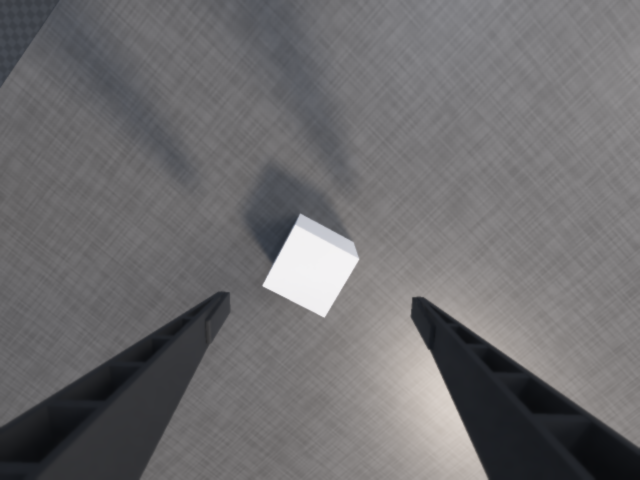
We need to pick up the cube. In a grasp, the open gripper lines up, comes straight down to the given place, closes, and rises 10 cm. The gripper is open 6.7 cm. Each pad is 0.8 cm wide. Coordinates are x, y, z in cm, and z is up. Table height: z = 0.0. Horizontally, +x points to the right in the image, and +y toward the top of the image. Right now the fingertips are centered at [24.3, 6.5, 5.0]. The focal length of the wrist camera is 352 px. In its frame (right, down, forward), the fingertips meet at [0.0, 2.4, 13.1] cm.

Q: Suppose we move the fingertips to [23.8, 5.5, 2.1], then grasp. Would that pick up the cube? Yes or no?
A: No

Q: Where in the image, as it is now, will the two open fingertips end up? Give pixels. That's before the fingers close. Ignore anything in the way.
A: [237, 296] and [383, 300]

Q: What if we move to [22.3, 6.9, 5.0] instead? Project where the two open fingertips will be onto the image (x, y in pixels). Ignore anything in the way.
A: [175, 291] and [356, 296]

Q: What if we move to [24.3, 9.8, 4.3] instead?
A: [230, 211] and [412, 215]
